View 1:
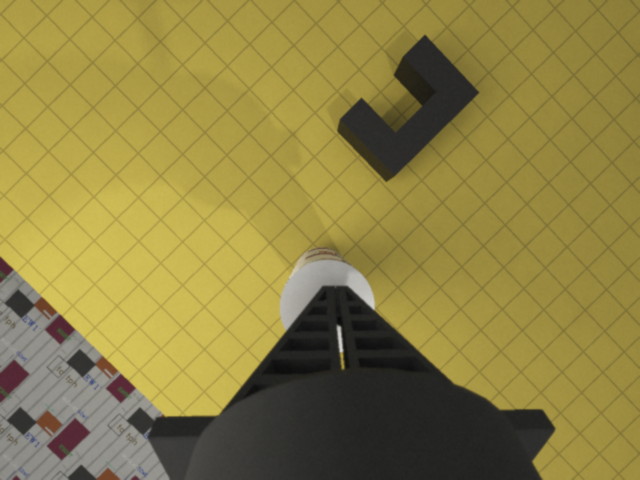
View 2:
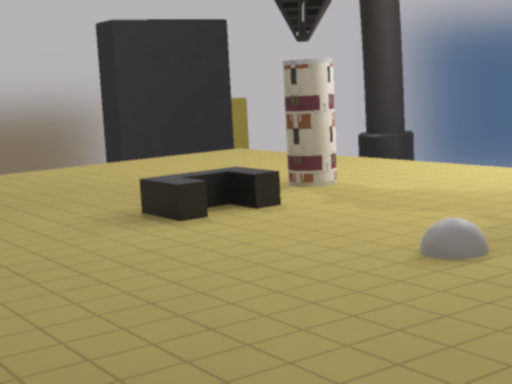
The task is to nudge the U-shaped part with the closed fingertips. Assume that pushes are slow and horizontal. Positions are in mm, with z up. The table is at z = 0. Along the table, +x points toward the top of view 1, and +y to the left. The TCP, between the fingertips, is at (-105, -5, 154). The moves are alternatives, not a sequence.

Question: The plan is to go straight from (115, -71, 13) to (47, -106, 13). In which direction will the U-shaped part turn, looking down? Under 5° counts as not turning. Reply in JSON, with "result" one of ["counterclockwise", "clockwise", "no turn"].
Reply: {"result": "clockwise"}

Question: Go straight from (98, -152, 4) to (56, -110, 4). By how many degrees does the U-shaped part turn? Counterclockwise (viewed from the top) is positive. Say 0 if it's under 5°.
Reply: 0

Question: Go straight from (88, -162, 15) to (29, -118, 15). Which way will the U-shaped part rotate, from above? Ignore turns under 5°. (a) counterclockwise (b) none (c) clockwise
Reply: c

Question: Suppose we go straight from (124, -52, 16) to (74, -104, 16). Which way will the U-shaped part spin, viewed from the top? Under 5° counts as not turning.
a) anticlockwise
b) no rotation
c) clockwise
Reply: c

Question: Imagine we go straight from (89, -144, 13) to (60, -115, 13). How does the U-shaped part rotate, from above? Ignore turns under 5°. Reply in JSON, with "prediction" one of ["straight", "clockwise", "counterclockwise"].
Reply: {"prediction": "straight"}

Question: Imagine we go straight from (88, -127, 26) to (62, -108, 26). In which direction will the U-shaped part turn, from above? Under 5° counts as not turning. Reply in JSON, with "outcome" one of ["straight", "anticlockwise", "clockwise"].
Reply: {"outcome": "straight"}

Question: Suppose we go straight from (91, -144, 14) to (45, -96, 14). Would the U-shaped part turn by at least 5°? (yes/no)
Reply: no
